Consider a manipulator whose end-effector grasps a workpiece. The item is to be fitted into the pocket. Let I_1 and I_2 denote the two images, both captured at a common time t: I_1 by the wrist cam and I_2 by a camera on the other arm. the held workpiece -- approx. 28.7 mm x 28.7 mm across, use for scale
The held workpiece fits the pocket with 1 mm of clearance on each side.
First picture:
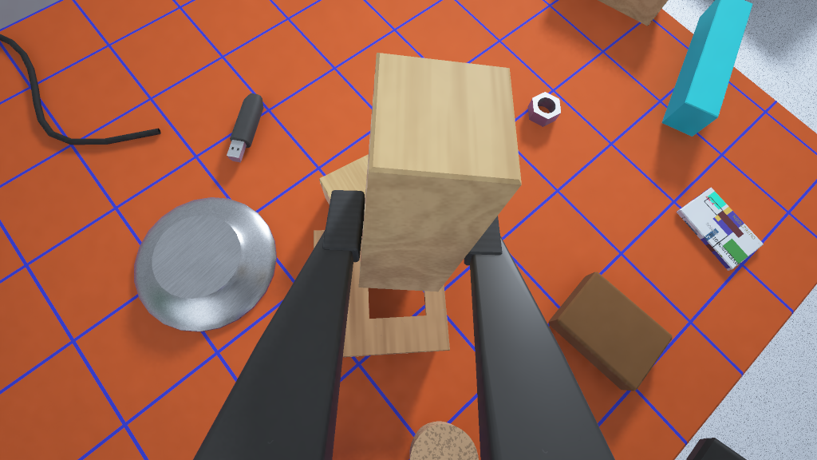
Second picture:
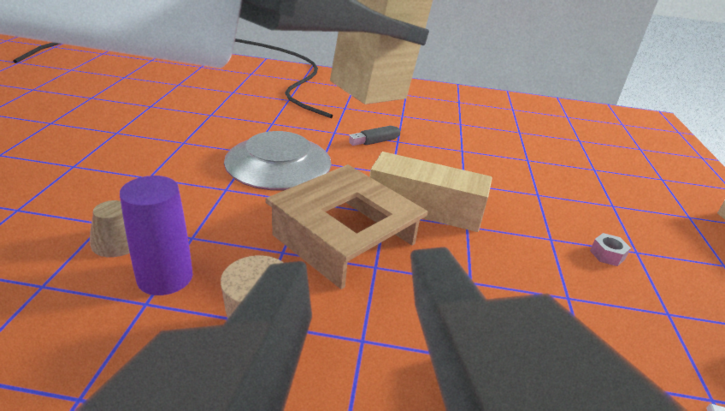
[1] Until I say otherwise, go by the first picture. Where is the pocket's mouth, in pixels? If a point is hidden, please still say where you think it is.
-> (396, 288)
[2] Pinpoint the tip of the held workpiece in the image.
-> (399, 252)
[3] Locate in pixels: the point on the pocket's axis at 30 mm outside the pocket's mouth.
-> (398, 277)
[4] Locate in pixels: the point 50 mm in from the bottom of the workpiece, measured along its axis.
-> (421, 187)
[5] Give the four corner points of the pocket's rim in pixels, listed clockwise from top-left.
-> (367, 262), (422, 259), (426, 315), (369, 318)
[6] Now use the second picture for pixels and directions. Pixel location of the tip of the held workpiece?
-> (367, 90)
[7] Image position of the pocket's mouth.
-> (357, 211)
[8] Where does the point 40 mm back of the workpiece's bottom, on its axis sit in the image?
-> (385, 10)
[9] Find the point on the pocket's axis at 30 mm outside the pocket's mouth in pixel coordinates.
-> (361, 168)
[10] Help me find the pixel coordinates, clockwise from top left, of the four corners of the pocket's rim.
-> (320, 208), (357, 192), (392, 214), (356, 233)
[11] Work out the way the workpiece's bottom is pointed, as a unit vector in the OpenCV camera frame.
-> [-0.20, 0.81, 0.55]
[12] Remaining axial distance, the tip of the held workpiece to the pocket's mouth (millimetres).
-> 75 mm
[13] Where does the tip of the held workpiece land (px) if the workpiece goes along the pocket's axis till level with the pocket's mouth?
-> (356, 210)
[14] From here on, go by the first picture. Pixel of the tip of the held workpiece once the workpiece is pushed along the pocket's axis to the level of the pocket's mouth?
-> (394, 288)
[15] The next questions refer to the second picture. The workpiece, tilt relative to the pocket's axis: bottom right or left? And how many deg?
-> Left, 7 degrees
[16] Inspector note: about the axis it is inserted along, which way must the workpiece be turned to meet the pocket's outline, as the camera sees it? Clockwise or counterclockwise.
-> counterclockwise
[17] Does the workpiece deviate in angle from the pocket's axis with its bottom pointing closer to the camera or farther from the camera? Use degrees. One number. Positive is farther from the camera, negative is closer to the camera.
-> -1
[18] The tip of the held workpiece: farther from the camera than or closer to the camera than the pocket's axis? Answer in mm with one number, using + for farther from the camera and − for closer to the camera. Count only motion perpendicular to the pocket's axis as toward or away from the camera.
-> 1
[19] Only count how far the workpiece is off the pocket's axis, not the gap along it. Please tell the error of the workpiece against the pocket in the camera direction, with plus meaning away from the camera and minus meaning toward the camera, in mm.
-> +1 mm
